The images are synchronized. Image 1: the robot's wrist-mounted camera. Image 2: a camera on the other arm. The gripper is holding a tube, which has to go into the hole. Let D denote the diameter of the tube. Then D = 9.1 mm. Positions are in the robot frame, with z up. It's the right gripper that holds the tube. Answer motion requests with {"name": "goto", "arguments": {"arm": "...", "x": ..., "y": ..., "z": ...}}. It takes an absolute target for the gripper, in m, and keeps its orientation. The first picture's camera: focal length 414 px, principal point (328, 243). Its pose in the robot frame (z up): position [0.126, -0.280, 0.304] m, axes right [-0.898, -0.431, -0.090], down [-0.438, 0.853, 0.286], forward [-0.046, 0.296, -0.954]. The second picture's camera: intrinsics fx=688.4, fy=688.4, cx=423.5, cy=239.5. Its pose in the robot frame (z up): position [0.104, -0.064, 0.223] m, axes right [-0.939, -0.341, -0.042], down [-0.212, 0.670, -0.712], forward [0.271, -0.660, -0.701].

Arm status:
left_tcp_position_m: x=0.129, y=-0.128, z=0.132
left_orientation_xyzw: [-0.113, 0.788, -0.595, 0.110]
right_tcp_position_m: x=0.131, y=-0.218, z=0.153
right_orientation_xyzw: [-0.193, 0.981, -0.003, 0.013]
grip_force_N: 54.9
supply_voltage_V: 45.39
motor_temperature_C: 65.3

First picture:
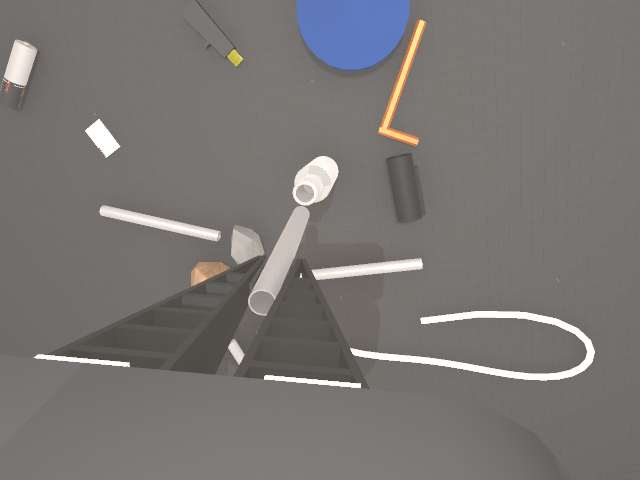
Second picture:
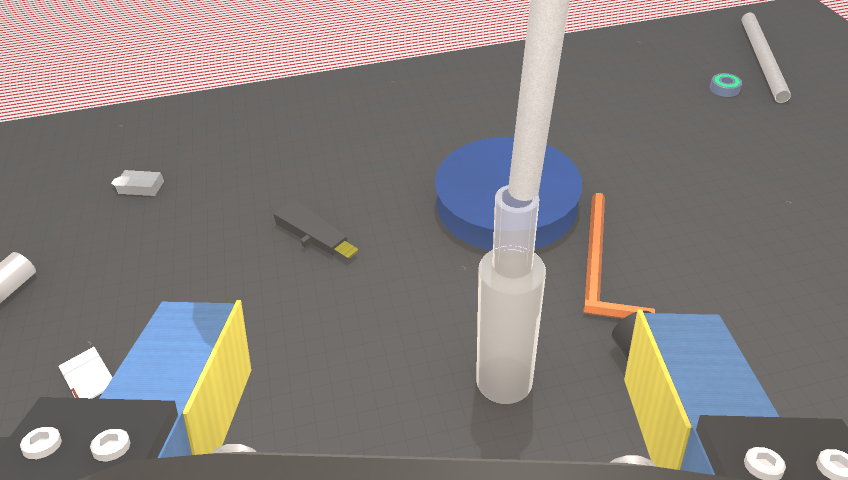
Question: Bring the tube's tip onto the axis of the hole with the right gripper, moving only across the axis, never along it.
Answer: {"name": "goto", "arguments": {"arm": "right", "x": 0.135, "y": -0.227, "z": 0.153}}
